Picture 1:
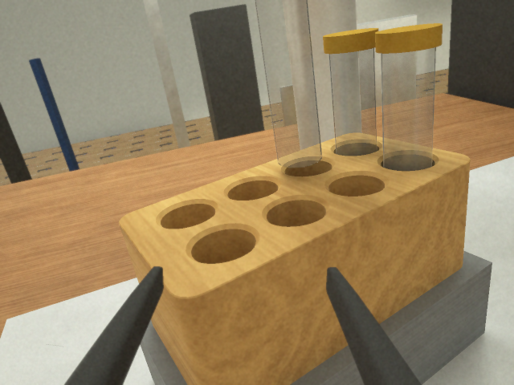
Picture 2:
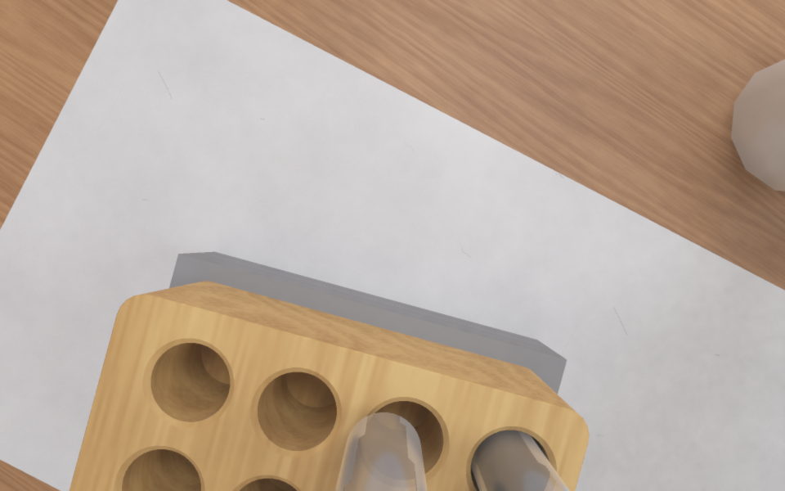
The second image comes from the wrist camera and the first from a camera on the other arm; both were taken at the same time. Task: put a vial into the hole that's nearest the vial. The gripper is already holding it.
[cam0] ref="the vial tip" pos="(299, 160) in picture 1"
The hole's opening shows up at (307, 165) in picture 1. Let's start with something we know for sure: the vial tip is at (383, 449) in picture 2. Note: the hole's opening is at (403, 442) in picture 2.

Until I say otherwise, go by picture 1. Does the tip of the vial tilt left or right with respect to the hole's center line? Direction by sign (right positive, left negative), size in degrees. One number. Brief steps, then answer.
Tip at (299, 160)
50 mm back along its center line: (289, 74)
If it were straight, that would be at (290, 74)
The difference has a component of 0.5 px left
At about 1.86 px/mm, that's 0.5 / 1.86 = 0.3 mm
Its rear end leans asin(0.3 / 50) = 0° that way
Final answer: 0
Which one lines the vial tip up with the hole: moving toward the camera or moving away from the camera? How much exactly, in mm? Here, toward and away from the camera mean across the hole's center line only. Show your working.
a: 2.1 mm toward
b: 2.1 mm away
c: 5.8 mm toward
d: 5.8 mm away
Picture 1: tip at (299, 160), hole at (307, 165)
Picture 2: tip at (383, 449), hole at (403, 442)
Let g be the gap along the axis, d the offset away from picture 1's camera, and s the offset to the right in picture 1
s ≈ -4.4 mm
In picture 1 it looks 3.6 mm out along the axis: 0.93 g + 0.36 d = 3.6
In picture 2 it looks -7.3 mm across the axis (right is positive): 0.82 d + 0.58 s = -7.3
Solving: g = 6.1 mm, d = -5.8 mm
Final answer: d
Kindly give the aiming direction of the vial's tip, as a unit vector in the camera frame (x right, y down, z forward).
[0.15, 0.90, 0.40]
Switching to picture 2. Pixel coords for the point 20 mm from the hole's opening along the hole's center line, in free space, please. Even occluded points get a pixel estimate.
(405, 464)
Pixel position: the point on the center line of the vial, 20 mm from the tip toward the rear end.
(382, 471)
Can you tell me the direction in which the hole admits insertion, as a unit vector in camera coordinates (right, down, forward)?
[0.00, -0.01, 1.00]
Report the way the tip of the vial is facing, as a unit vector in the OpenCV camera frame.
[0.00, 0.00, 1.00]
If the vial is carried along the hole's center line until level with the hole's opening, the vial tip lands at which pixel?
(383, 442)
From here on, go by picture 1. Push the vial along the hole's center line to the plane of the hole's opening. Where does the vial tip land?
(301, 170)
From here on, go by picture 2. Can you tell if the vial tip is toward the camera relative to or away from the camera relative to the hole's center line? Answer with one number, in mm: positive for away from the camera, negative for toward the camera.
0.1
